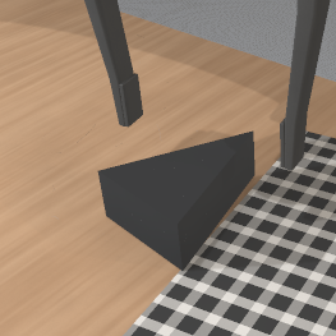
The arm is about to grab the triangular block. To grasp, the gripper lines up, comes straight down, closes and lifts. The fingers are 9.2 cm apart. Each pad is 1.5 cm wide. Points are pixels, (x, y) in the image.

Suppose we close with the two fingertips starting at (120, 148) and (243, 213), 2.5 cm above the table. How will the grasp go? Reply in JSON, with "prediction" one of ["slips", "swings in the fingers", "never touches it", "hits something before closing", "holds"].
{"prediction": "holds"}
